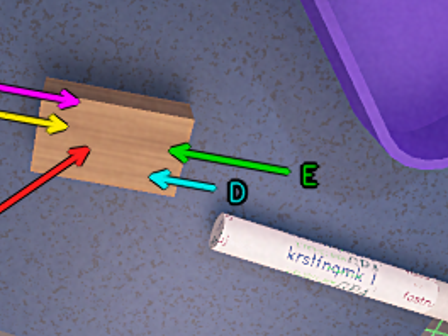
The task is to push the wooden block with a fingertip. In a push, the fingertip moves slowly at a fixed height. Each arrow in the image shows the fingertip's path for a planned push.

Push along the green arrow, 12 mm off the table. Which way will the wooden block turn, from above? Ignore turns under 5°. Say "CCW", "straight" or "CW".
straight
